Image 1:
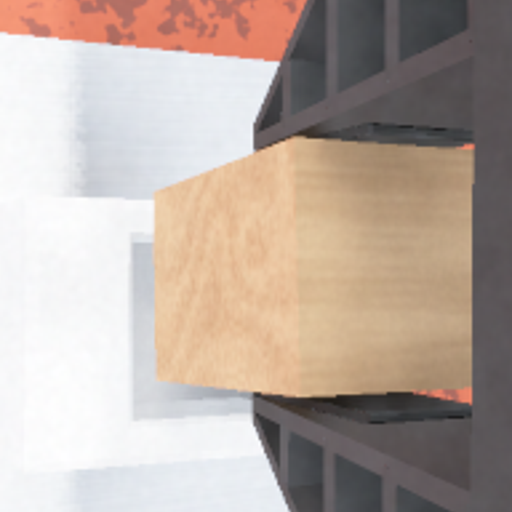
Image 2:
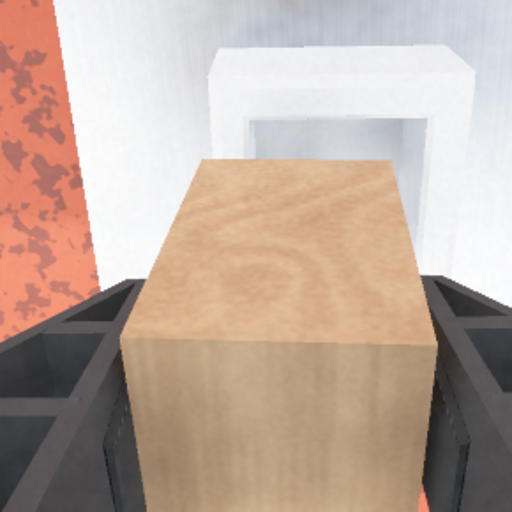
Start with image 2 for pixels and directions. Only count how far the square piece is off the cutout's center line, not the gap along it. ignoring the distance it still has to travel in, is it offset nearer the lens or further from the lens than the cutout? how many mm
further from the lens, 0.7 mm

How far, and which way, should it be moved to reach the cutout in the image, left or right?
7.9 mm right

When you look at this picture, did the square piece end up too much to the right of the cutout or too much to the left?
left

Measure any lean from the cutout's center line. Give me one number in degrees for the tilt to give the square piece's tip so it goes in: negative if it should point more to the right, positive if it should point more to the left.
+4°
